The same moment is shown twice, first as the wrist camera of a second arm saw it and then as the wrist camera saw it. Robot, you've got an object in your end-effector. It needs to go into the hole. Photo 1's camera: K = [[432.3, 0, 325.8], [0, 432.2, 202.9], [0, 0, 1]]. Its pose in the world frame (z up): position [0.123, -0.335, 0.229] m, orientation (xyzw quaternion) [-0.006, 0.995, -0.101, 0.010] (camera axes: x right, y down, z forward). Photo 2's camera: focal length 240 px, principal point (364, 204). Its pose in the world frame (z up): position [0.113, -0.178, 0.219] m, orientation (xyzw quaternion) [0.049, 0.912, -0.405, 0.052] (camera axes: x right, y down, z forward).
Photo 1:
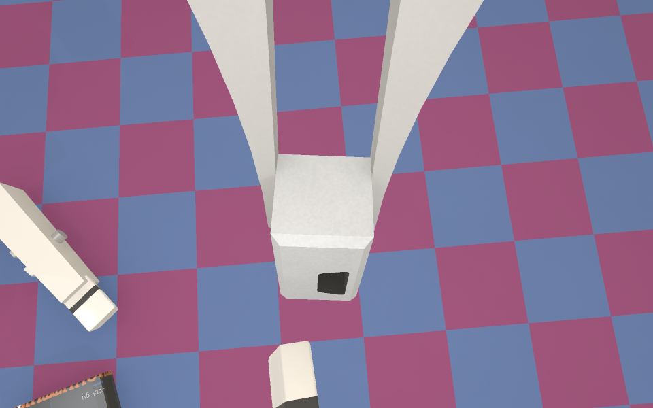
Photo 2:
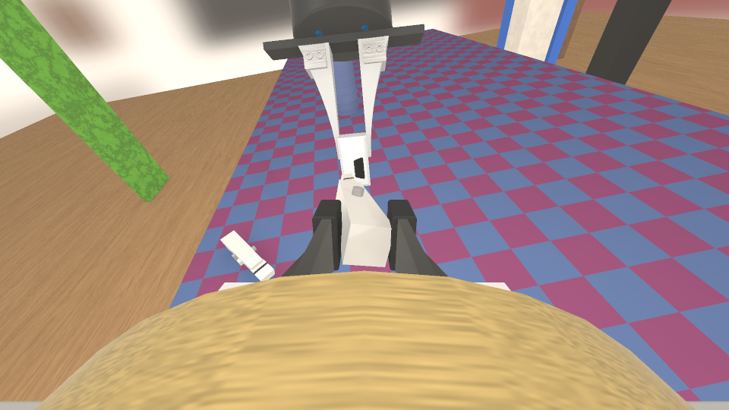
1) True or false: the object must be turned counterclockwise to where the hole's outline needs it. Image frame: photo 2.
True
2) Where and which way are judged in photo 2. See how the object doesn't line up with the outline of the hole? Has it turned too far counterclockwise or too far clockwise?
clockwise
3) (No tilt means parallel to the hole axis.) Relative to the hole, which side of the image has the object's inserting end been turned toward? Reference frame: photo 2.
Left
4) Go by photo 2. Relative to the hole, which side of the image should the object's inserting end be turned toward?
Right
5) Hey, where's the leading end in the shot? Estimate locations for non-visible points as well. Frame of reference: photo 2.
(344, 183)
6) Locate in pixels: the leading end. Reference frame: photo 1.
(287, 350)
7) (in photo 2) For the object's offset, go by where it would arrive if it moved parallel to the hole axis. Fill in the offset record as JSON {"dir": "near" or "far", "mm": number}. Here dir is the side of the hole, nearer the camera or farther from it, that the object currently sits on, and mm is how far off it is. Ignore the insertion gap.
{"dir": "far", "mm": 8.5}
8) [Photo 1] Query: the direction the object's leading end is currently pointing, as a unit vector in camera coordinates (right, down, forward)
[-0.16, -0.85, 0.50]
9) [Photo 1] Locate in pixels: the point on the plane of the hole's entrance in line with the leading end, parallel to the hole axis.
(290, 290)
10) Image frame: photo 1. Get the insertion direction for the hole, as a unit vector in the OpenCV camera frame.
[0.02, -0.86, 0.50]
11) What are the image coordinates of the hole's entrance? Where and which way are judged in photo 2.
(359, 168)
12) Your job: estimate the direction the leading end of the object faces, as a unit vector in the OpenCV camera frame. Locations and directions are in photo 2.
[-0.18, -0.37, 0.91]
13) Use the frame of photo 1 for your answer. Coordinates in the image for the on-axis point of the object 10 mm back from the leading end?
(291, 393)
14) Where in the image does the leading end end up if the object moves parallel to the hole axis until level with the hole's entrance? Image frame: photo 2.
(346, 177)
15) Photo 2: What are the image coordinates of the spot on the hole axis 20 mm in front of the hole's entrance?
(358, 175)
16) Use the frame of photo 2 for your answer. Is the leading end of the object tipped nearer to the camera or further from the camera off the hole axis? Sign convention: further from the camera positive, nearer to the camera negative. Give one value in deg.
3
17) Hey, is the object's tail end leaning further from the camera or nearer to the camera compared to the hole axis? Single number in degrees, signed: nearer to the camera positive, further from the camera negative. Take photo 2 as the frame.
3
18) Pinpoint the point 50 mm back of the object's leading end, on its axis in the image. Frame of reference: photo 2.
(354, 209)
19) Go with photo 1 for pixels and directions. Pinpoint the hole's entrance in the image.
(332, 283)
